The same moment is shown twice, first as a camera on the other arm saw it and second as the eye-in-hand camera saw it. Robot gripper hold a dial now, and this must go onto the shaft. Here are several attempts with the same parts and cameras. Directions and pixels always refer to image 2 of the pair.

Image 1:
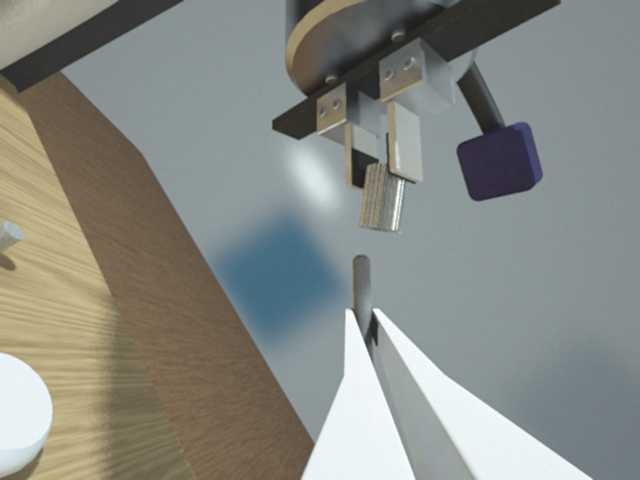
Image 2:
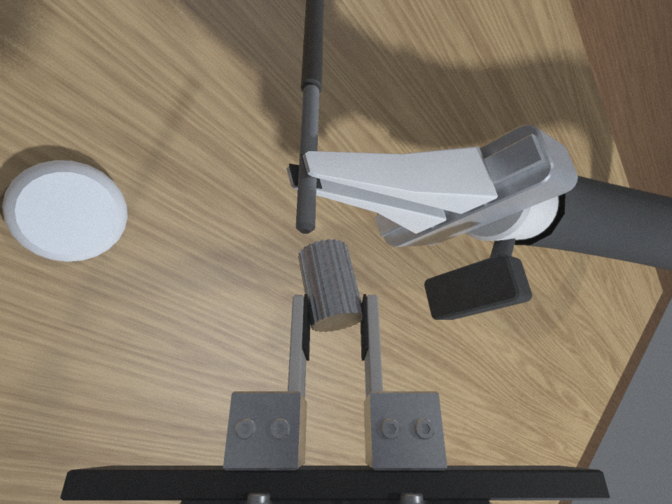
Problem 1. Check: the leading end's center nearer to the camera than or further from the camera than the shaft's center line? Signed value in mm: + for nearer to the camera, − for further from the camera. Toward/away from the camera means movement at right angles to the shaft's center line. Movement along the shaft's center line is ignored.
4

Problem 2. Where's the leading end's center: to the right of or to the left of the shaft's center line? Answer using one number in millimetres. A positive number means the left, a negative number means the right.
-6

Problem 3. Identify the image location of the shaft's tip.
[305, 231]

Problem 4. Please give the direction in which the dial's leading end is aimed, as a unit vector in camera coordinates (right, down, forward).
[-0.21, -0.87, 0.45]

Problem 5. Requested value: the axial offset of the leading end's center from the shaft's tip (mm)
10 mm

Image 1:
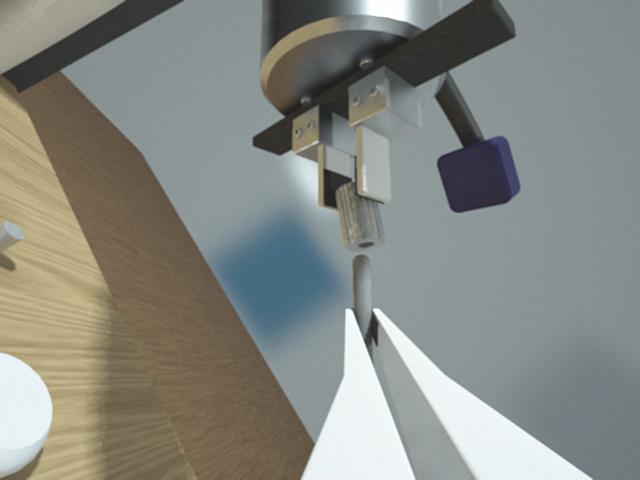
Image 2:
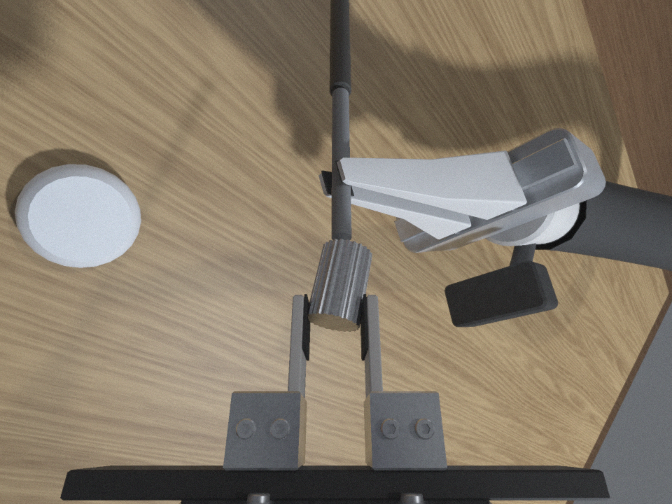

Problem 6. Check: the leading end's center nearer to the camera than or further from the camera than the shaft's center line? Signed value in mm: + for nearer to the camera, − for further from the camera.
0

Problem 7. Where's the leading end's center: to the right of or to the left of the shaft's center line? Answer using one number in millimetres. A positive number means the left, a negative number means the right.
-2

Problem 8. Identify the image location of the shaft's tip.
[341, 242]

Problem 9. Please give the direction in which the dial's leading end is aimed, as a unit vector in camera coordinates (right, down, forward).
[0.20, -0.87, 0.44]

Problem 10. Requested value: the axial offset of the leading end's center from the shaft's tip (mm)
4 mm

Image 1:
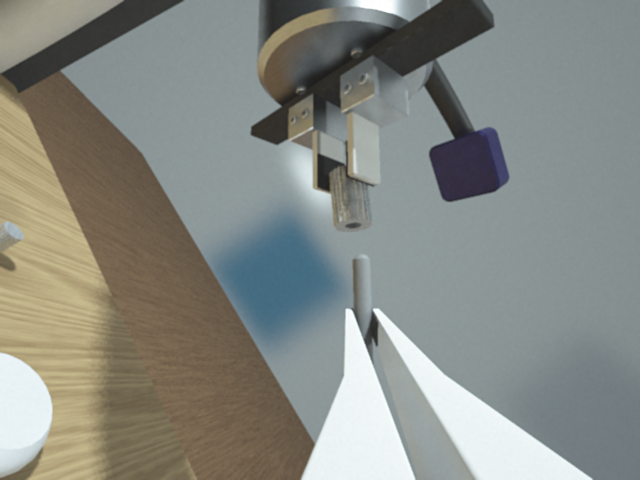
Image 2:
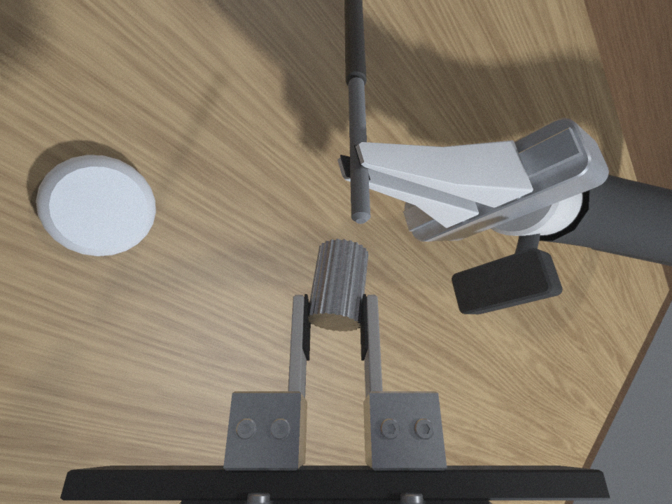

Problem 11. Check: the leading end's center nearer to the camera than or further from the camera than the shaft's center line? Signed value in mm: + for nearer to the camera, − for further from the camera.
3

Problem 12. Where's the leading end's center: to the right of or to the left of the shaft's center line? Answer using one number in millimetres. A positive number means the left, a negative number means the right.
6

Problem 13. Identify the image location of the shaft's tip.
[361, 221]

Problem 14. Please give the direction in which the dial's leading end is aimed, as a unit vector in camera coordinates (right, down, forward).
[0.13, -0.87, 0.47]

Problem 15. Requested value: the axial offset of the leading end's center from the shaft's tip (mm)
13 mm
